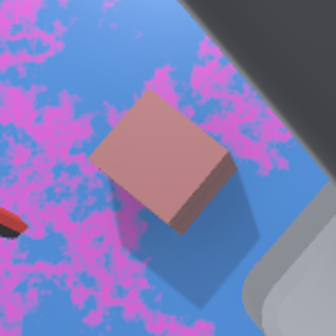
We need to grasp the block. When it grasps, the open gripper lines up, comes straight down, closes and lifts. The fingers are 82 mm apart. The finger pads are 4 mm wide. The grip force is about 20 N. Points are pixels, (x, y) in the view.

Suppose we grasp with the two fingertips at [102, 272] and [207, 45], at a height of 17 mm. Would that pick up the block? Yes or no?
Yes
